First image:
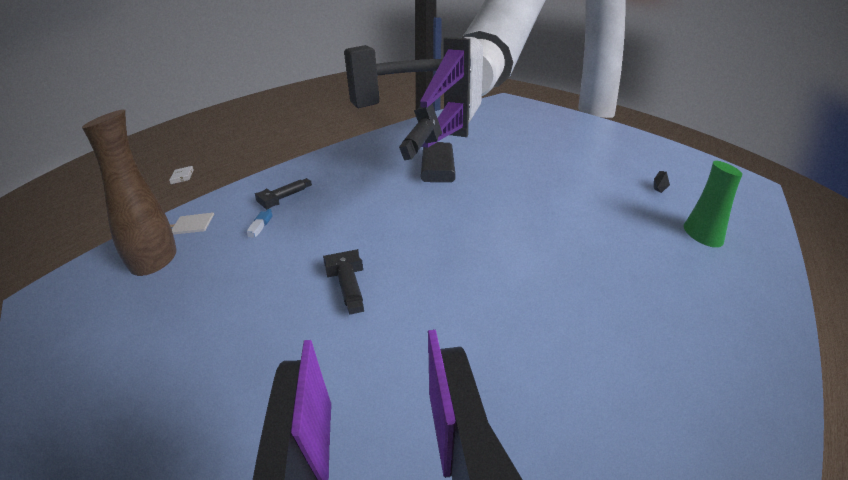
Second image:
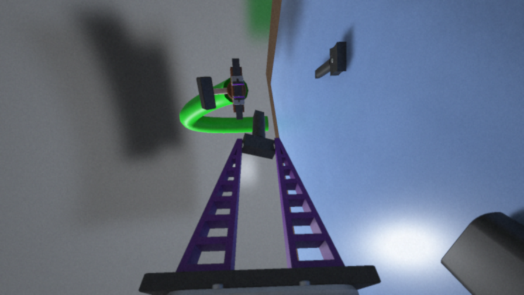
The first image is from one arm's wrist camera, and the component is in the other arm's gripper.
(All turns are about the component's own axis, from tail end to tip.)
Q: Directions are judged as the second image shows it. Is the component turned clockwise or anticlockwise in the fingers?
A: Clockwise
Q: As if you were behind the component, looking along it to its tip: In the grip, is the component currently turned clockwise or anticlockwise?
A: Clockwise
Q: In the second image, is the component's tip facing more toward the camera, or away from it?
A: Away
